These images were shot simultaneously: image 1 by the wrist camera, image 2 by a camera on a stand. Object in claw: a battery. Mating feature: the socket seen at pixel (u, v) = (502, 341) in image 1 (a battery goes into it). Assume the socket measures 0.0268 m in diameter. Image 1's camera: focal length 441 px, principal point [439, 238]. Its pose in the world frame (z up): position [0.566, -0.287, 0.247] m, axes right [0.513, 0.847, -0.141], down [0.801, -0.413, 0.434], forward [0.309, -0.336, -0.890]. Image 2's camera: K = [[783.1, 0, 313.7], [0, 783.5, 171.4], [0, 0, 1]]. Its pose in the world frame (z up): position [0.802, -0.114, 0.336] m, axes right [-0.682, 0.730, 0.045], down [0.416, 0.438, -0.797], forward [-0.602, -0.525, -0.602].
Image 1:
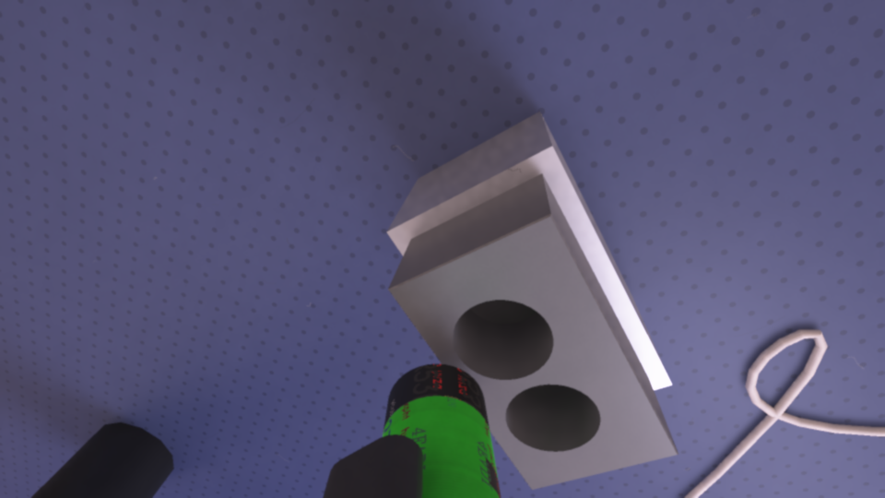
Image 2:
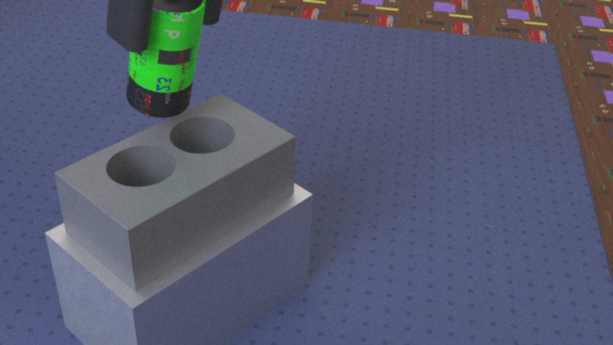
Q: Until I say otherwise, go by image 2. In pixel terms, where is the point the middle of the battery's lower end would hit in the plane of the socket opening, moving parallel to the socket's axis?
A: [159, 117]
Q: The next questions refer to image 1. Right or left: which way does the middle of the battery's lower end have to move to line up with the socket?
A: Right
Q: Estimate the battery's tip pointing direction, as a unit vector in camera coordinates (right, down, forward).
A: [-0.01, -0.30, 0.96]
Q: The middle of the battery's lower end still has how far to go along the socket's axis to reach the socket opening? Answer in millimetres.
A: 9.7 mm
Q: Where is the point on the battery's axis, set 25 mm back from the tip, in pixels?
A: [436, 481]
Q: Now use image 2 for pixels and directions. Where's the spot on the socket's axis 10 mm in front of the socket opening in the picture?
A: [201, 114]
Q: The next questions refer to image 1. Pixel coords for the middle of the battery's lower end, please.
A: [436, 405]
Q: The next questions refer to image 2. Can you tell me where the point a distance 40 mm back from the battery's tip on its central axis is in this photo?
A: [168, 16]
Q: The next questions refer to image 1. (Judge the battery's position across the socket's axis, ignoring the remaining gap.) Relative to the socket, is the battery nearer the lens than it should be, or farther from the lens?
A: Farther
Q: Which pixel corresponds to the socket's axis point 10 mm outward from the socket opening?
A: [501, 367]
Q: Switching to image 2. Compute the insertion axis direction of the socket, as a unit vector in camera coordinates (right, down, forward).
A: [-0.05, 0.80, 0.60]
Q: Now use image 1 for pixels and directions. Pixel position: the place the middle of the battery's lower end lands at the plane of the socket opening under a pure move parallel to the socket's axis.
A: [441, 379]
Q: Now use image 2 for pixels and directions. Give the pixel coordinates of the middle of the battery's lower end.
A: [158, 97]
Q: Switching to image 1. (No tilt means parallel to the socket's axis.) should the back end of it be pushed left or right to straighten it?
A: left
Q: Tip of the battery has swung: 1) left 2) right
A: 1
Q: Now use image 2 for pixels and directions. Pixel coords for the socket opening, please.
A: [202, 134]
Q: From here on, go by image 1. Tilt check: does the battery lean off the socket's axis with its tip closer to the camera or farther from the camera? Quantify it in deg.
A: Farther, 9 degrees
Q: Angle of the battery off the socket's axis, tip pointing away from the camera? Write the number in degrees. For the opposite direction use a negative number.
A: 9
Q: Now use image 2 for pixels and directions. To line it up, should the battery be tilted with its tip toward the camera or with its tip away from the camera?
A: Tilt it 8° with its tip toward the camera.
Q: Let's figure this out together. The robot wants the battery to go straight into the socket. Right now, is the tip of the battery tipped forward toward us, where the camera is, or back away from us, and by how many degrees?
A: Back away from us, 8 degrees.
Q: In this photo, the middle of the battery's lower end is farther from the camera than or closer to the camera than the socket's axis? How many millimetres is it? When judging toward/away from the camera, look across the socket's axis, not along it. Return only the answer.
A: Farther, 14.8 mm
